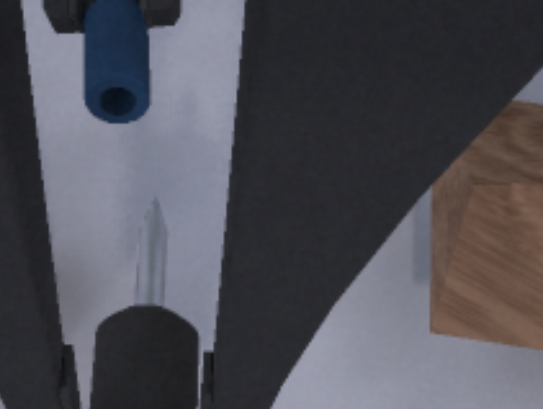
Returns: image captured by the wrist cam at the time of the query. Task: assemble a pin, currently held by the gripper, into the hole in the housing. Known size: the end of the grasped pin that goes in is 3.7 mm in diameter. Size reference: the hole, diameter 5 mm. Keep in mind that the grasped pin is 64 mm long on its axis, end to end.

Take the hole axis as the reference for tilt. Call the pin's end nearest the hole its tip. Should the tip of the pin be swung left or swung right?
It should be swung left.
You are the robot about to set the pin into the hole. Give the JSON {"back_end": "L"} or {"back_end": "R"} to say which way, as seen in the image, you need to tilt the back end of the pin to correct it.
{"back_end": "R"}
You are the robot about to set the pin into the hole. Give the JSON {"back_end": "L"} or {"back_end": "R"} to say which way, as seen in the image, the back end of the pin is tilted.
{"back_end": "L"}
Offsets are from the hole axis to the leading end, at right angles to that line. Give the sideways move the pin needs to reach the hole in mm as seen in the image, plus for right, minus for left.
-4.6 mm
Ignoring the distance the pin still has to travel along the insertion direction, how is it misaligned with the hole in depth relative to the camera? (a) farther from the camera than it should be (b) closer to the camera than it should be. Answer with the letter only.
a
